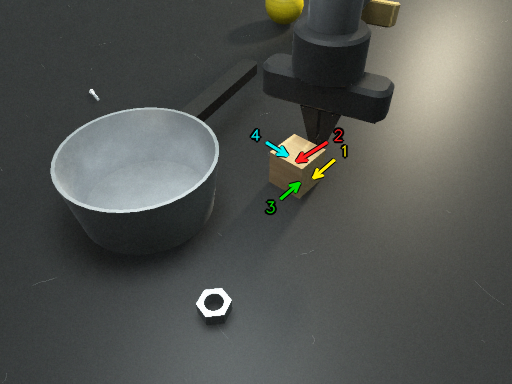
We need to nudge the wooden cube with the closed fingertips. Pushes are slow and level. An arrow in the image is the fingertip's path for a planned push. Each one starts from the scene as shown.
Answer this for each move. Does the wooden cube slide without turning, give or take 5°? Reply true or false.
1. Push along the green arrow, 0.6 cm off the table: false
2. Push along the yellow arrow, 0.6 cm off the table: false
